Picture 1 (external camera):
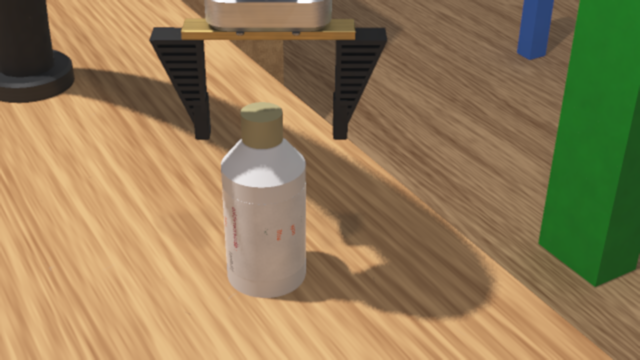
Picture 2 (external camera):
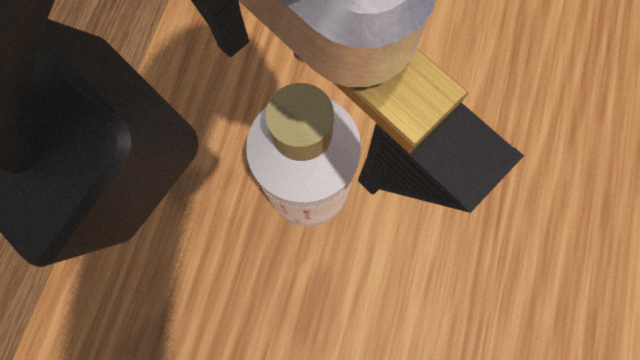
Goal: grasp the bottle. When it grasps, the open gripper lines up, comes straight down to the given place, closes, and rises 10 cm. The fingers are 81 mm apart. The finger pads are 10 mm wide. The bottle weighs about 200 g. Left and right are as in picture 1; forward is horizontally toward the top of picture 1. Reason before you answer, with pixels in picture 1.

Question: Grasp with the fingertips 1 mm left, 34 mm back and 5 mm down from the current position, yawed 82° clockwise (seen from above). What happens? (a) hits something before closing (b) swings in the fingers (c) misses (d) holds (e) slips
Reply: Open fingertips: [261, 137] and [275, 204]
Their height above the table: 116 mm
Way in: a finger hits the bottle at [269, 111].
Answer: a
